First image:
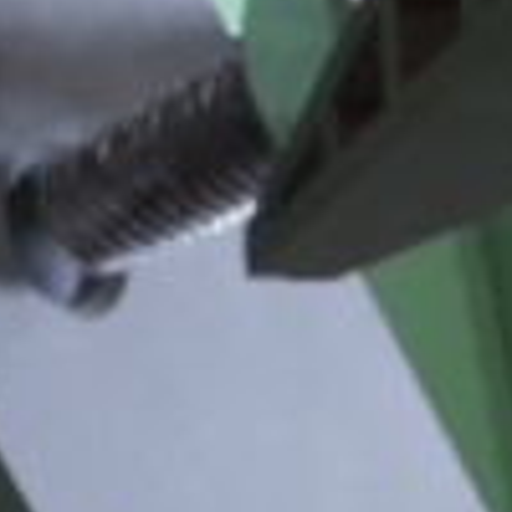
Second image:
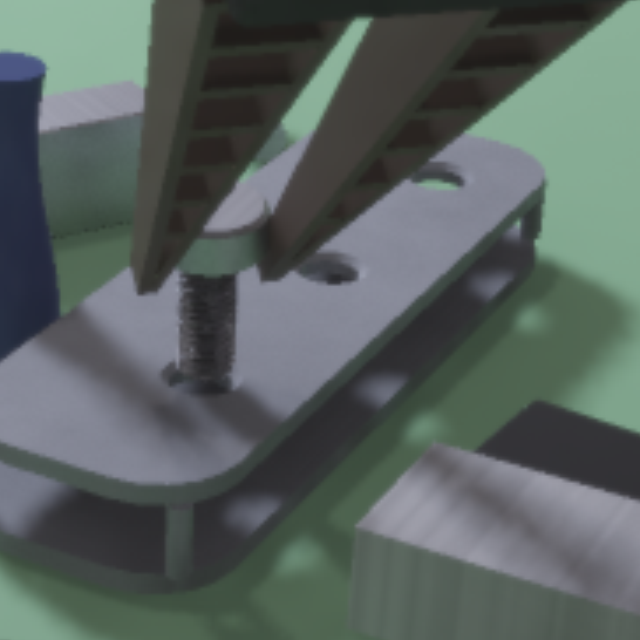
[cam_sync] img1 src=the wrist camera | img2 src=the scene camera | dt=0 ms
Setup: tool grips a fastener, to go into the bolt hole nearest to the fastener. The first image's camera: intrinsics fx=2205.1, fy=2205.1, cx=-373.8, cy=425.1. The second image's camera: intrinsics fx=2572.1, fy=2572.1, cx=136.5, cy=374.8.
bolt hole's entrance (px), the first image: (69, 230)
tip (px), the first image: (84, 214)
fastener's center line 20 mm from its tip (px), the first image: (261, 126)
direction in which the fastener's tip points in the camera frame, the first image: [-0.54, 0.27, 0.80]
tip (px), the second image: (205, 365)
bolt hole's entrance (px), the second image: (201, 376)
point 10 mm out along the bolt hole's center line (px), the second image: (203, 332)
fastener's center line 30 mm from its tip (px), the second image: (209, 236)
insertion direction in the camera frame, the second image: [-0.04, 0.88, 0.48]
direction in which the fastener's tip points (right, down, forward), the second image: [-0.02, 0.82, 0.57]
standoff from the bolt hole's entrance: 3 mm
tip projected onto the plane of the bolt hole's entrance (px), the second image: (204, 380)
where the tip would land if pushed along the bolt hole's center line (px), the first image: (55, 224)
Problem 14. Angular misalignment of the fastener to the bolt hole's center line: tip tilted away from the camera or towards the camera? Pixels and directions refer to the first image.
away
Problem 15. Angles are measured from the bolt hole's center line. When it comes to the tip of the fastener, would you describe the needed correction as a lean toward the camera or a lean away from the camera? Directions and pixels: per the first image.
Toward
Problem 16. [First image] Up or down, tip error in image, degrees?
Down 5°
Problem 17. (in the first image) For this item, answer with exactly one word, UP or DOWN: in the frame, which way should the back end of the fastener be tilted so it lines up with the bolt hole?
DOWN
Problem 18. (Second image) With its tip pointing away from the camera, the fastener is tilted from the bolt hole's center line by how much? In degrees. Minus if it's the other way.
6
